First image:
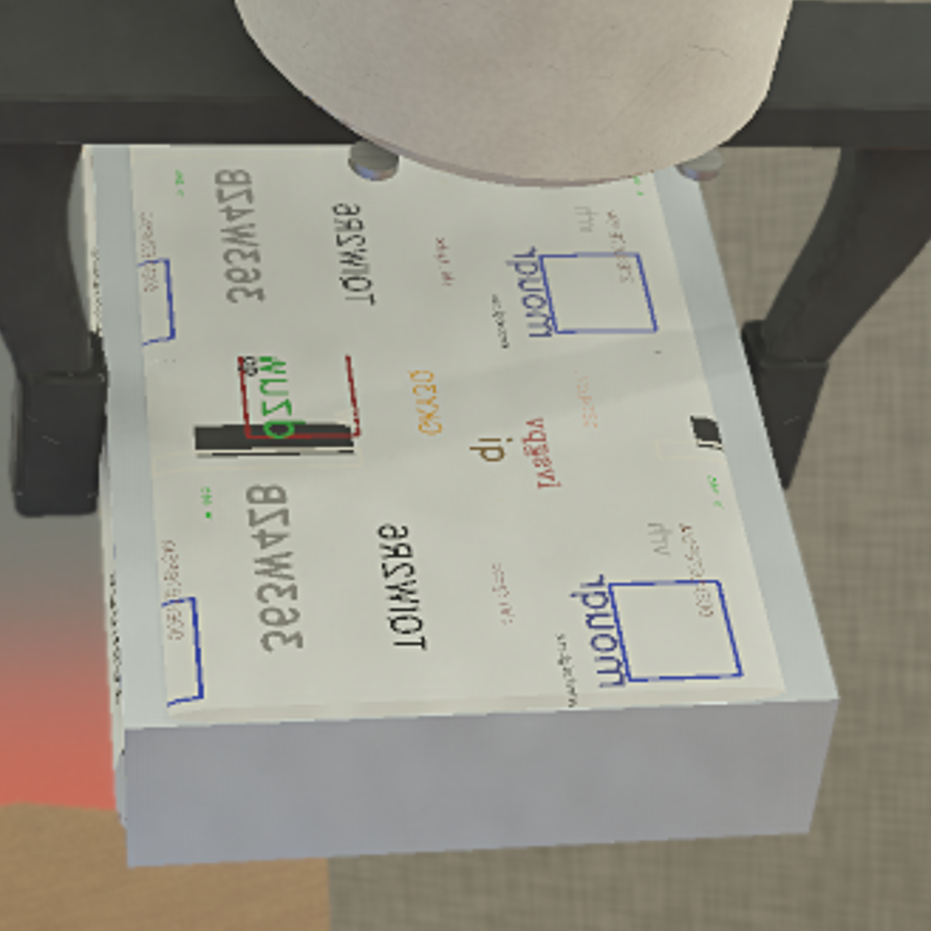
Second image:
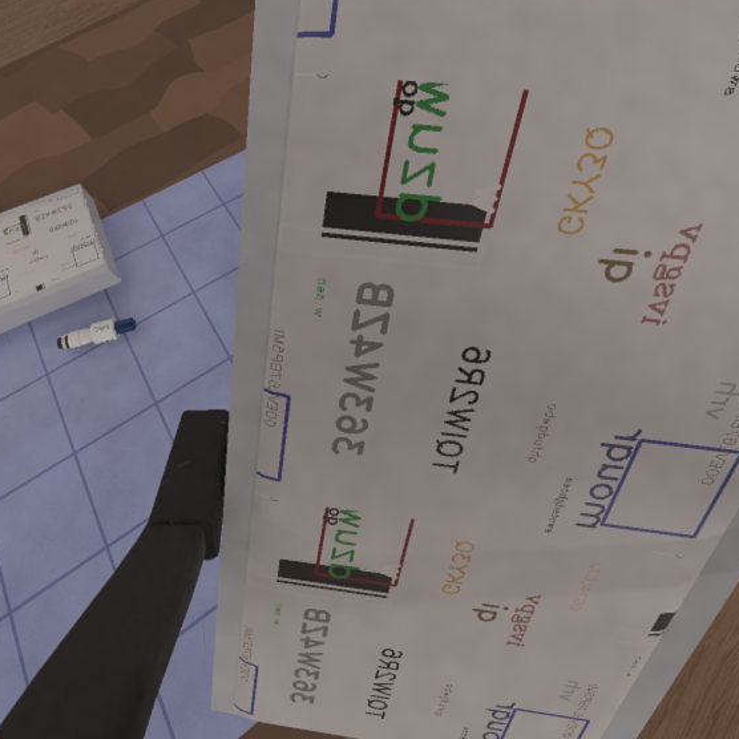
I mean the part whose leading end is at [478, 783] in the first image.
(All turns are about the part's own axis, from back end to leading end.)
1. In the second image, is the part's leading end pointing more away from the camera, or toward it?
away
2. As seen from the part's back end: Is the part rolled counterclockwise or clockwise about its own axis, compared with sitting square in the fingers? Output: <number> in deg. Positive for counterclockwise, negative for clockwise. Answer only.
-5
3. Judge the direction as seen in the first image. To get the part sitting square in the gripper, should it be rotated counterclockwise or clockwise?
clockwise
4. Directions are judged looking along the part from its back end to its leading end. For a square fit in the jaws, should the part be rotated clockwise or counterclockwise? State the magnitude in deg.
counterclockwise, 5°
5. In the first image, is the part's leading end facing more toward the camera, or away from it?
toward
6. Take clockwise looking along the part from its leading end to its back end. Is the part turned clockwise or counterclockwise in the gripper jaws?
counterclockwise
